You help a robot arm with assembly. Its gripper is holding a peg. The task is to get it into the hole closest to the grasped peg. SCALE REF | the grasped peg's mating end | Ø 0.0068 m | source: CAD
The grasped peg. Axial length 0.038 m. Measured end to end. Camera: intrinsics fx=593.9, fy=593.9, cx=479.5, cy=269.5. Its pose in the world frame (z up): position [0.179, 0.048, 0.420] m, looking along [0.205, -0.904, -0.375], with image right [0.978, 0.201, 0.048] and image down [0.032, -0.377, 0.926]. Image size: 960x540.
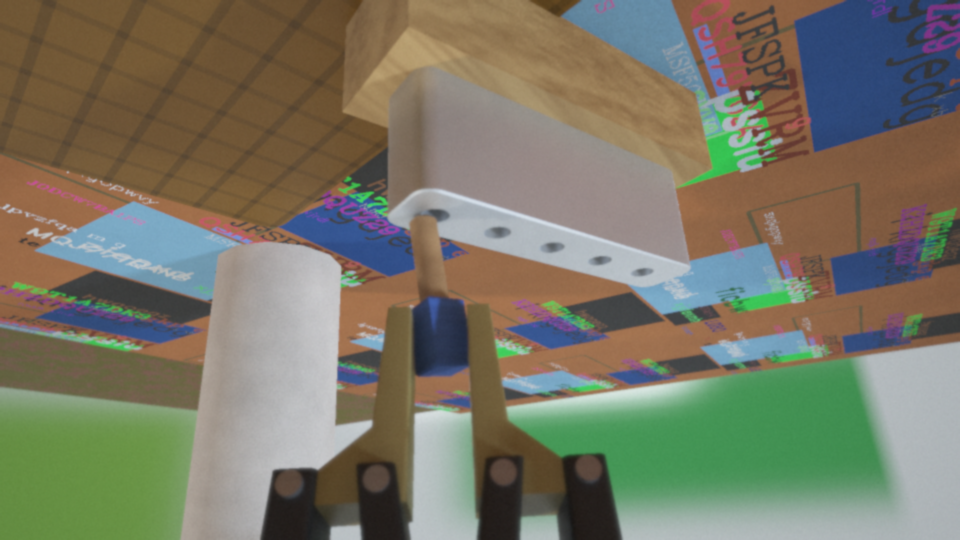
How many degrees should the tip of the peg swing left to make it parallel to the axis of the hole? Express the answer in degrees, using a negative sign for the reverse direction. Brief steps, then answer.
Tip at (422, 219)
30 mm back along its center line: (439, 337)
If it were straight, that would be at (424, 338)
The difference has a component of 15.9 px right
At about 4.46 px/mm, that's 15.9 / 4.46 = 3.6 mm
Its rear end leans asin(3.6 / 30) = 7° that way, so its tip points left
Final answer: -7
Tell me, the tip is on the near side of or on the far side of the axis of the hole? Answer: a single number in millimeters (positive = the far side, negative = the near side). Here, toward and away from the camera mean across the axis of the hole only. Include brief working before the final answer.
Tip at (422, 219), hole at (435, 215)
Gap along the axis ≈ 0.4 mm
Pushed straight in, it lands at (422, 218)
Its miss has a component of 2.3 px to the far side
Scale that way ≈ 1.89 px/mm
Offset = 2.3 / 1.89 = 1.2 mm
Final answer: 1.2
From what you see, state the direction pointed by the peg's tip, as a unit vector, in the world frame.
[-0.12, -0.03, -0.99]
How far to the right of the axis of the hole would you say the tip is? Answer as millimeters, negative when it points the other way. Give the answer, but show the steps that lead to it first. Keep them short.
Tip at (422, 219), hole at (435, 215)
Gap along the axis ≈ 0.4 mm
Pushed straight in, it lands at (422, 218)
Its miss has a component of 12.7 px left
Scale that way ≈ 4.12 px/mm
Offset = 12.7 / 4.12 = 3.1 mm
Final answer: -3.1
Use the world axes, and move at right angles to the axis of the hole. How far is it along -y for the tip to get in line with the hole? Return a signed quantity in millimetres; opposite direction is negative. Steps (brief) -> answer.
Move right ≈ 3.1 mm, along [0.99, 0.13, 0.00]
Move to the far side ≈ -1.2 mm, along [0.13, -0.99, 0.00]
y: 3.1 × 0.13 + -1.2 × -0.99 = 1.6 mm
Final answer: -1.6
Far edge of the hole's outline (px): (435, 222)
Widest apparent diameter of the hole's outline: 29 px
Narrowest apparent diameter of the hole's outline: 14 px
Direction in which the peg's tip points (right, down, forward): [-0.17, -0.91, 0.38]
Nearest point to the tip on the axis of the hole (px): (435, 217)
